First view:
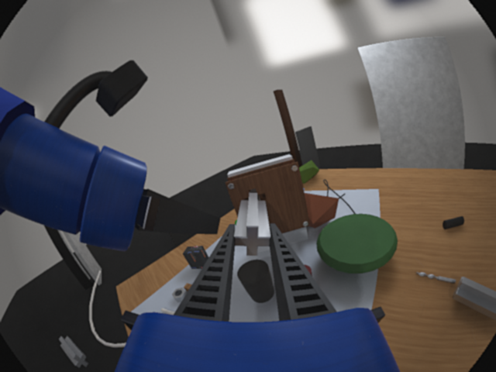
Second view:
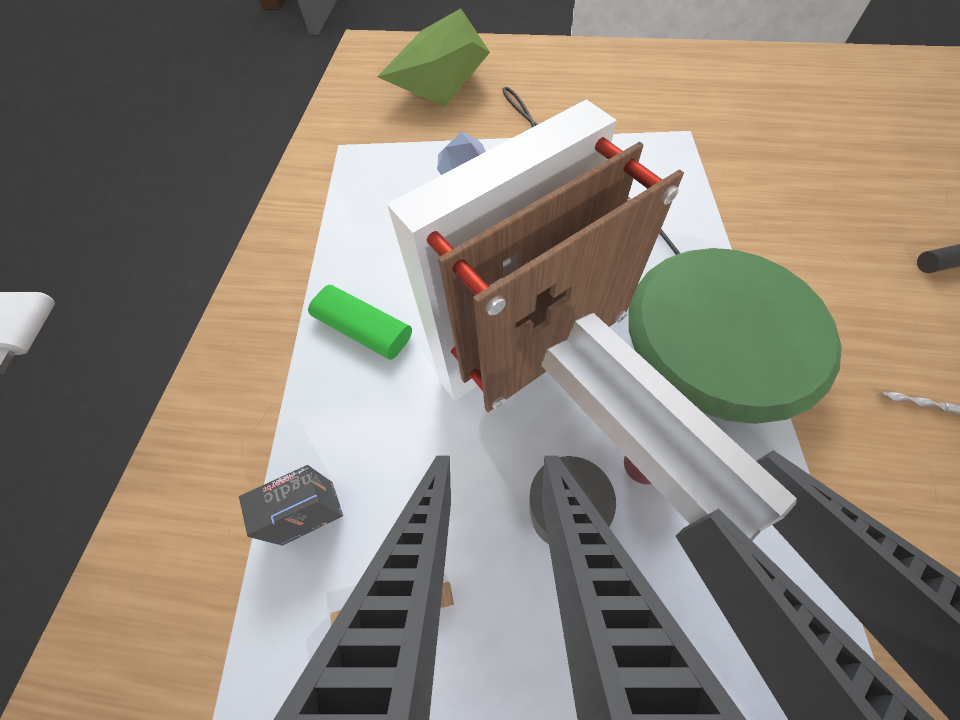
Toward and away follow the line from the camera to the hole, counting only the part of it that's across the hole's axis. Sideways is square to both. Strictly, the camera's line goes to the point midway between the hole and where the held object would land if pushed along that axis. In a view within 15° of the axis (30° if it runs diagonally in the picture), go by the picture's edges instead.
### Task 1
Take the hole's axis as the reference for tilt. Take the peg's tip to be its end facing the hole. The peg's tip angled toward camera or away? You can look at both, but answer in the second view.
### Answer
away

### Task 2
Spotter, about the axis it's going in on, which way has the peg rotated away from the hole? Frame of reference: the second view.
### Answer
Clockwise

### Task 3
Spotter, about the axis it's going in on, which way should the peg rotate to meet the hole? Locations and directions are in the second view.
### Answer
Counterclockwise

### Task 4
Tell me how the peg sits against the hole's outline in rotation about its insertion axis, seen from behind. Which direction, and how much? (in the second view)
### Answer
Clockwise, 17 degrees

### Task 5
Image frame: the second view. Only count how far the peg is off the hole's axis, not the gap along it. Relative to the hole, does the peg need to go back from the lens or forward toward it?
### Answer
Back from the lens, 3 mm.

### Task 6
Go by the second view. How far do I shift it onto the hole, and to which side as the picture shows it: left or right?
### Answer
1 mm to the right

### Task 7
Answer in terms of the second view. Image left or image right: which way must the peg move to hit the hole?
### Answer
Image right

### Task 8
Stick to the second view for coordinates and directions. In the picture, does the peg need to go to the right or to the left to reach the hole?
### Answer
It needs to go to the right.
